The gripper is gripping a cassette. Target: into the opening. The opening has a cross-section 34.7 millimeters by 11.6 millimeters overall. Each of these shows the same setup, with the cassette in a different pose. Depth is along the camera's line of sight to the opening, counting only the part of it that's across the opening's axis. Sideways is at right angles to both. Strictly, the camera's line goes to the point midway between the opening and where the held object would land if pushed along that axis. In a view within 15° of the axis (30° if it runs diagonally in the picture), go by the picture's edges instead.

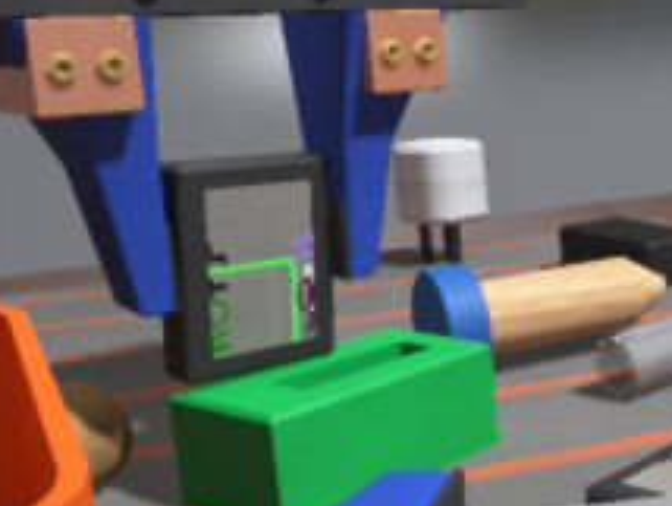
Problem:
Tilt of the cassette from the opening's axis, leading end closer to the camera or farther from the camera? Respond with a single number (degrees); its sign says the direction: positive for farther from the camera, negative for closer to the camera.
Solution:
2
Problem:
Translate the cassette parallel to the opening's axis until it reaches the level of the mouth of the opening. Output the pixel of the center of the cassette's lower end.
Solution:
(254, 370)

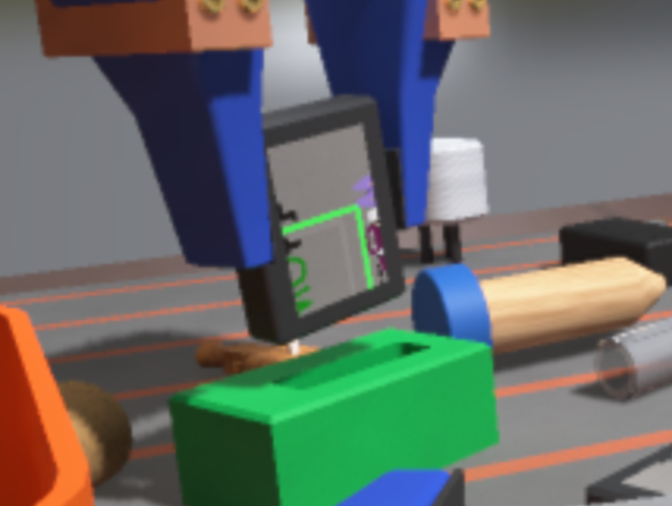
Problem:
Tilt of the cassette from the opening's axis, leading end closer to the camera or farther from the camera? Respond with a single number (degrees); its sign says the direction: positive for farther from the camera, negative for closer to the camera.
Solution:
6
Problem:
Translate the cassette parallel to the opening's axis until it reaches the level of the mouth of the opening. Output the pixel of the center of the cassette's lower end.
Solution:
(337, 367)

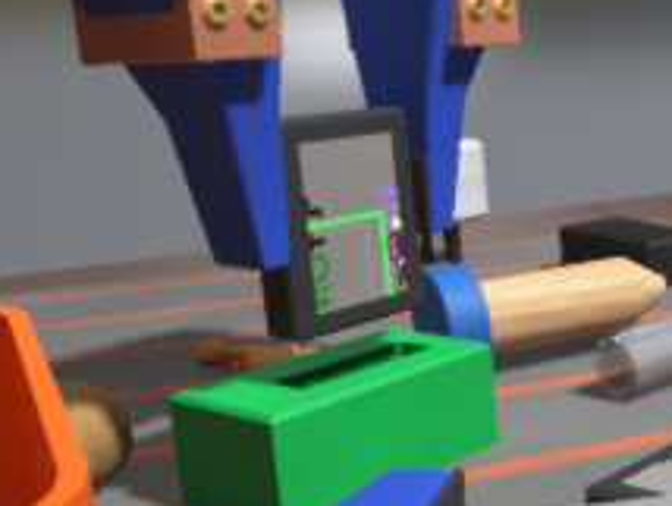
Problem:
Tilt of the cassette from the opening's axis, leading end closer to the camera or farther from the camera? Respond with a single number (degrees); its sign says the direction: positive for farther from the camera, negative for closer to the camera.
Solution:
0
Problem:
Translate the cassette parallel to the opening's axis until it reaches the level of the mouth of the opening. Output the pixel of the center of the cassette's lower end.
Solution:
(354, 364)

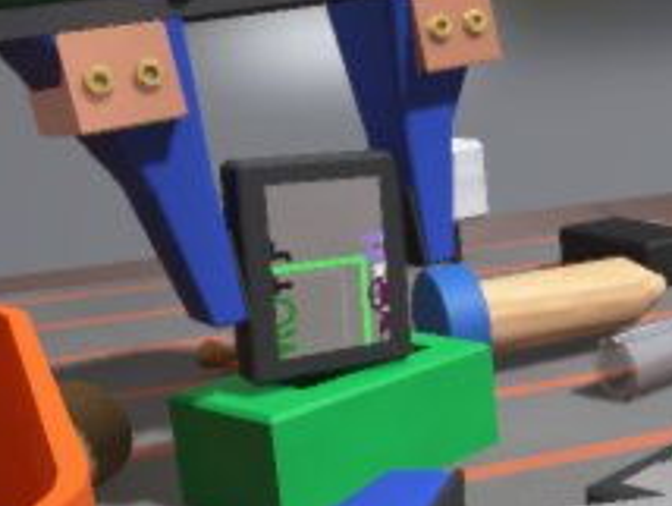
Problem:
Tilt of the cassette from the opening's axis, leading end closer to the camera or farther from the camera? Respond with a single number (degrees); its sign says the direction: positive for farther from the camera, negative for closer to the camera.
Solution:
-1
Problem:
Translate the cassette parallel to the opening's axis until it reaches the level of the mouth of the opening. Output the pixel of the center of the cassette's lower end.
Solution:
(329, 375)

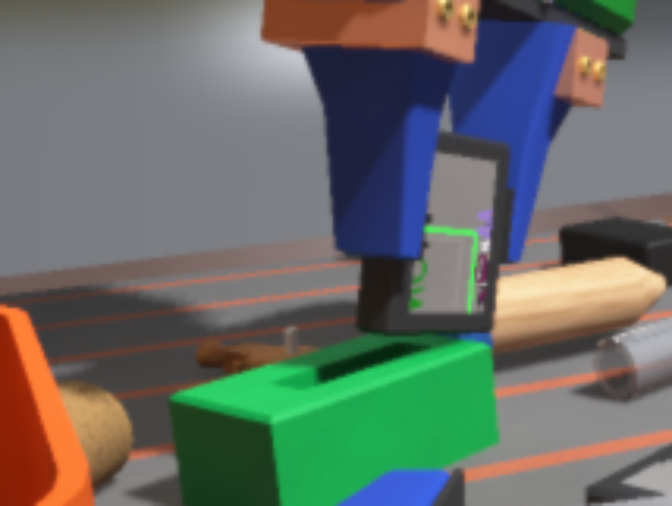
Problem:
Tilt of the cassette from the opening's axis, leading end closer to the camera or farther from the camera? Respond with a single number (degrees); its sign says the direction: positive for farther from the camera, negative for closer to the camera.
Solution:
-8
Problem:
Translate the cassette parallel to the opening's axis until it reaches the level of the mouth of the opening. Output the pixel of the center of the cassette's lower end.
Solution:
(428, 349)

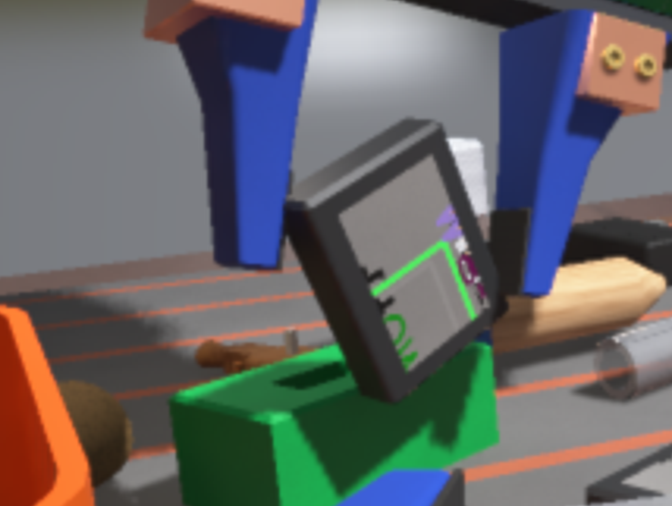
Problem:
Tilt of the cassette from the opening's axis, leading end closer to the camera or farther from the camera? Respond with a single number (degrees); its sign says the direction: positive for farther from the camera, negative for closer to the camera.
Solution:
15
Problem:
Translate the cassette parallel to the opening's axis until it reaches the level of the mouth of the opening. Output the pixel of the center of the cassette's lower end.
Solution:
(442, 381)
